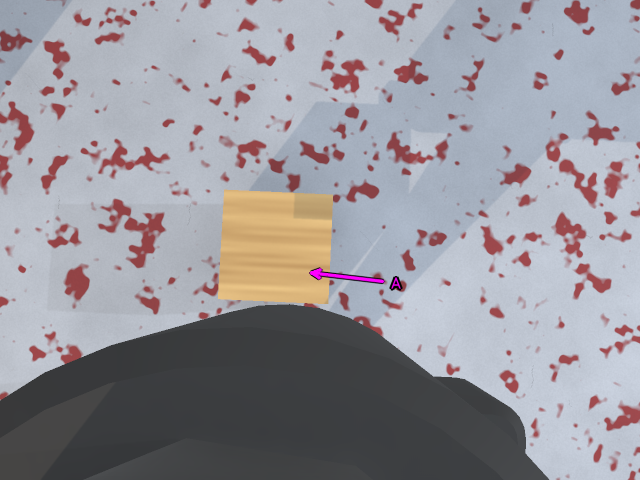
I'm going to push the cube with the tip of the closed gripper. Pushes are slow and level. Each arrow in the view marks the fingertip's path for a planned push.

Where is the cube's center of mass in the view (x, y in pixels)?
(279, 249)
